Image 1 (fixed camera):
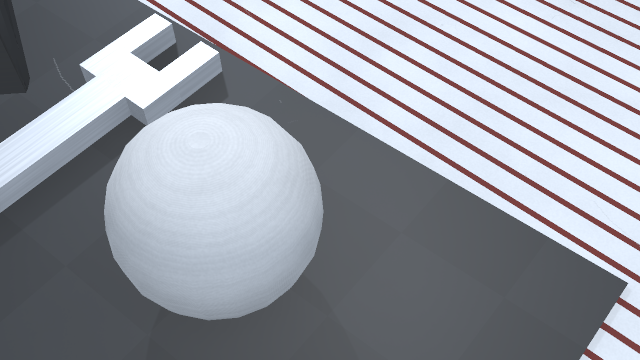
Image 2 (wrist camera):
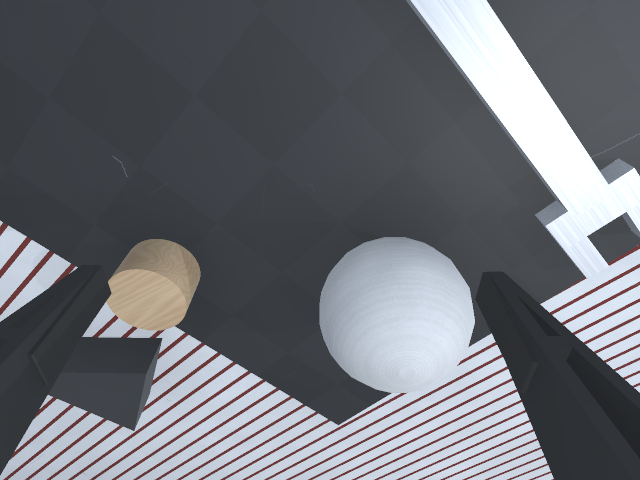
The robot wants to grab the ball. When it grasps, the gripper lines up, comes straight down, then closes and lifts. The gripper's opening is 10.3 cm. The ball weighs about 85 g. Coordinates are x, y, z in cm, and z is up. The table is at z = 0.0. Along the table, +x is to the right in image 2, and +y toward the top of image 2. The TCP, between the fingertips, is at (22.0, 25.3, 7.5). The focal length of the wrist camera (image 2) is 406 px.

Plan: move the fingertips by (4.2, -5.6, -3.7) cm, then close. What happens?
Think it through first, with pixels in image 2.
Open fingertips: (281, 330) and (521, 334)
Their height above the table: 3.8 cm
Way in: clear.
The fingers overlap it by 2.7 cm from their tips.
Width at the pads: 6.2 cm
Once gripped, the pads press on it about 10° from head-on.
Weight: about 85 g
Center of mass: (394, 312), 0.6 cm horizontally from the middle of where it's gripped
The pads can hold that.
Answer: It's held firmly, and lifts cleanly.

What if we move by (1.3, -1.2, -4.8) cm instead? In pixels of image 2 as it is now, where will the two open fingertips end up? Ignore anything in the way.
(204, 230) and (466, 234)

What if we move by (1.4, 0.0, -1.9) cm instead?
(177, 242) and (502, 248)
